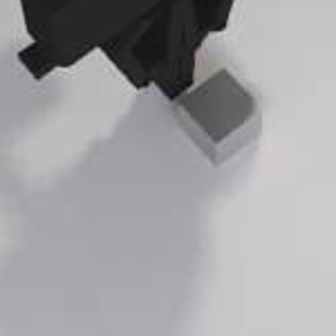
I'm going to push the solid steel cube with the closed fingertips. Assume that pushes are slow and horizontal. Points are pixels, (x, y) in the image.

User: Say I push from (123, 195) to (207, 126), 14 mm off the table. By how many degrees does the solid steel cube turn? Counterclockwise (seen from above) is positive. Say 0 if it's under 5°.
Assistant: 0
